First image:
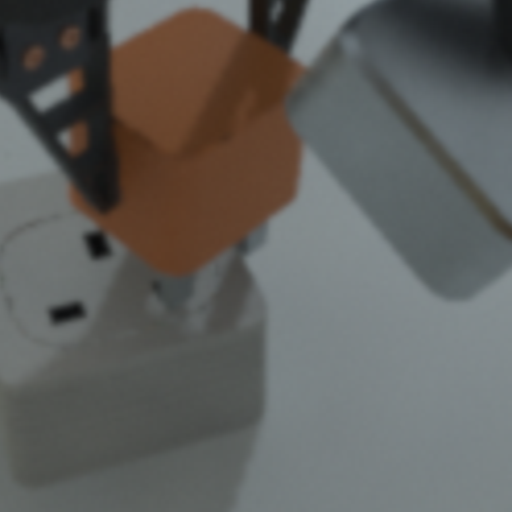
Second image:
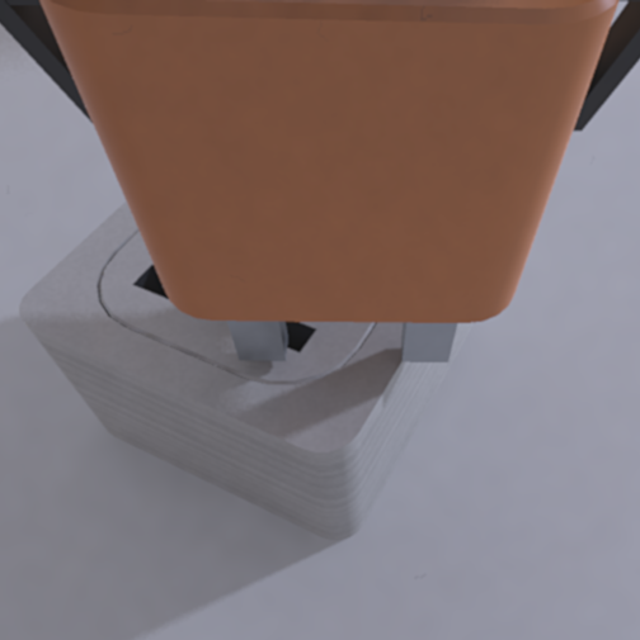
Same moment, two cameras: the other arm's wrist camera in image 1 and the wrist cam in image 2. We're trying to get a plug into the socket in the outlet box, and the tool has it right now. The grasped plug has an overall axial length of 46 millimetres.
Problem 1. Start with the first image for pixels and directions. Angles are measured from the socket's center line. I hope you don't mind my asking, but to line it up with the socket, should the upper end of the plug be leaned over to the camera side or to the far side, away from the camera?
Far side
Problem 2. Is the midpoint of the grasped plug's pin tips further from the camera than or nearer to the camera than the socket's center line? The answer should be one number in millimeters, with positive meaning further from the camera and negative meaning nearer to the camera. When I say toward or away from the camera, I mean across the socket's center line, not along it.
3
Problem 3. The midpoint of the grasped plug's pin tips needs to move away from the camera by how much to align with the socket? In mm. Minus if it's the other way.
-3
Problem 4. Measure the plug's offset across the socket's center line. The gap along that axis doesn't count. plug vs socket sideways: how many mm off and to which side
16 mm, right
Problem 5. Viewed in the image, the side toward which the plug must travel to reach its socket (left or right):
Left
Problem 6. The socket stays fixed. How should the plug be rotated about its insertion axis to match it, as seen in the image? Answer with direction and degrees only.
clockwise 27 degrees
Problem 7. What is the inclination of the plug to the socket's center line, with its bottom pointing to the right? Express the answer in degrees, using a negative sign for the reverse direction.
-4
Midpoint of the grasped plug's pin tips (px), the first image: (180, 248)
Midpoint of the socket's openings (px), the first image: (107, 268)
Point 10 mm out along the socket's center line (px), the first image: (104, 232)
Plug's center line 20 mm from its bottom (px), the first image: (185, 178)
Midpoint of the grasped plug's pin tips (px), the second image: (345, 297)
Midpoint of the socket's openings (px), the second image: (257, 265)
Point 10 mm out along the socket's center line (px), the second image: (244, 209)
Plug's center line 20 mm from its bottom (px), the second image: (342, 180)
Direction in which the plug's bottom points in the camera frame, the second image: [-0.02, 0.44, 0.90]
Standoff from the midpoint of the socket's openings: 1 mm
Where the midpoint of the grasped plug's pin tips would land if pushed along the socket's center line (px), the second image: (345, 303)
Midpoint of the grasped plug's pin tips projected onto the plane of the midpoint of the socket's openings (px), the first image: (181, 252)
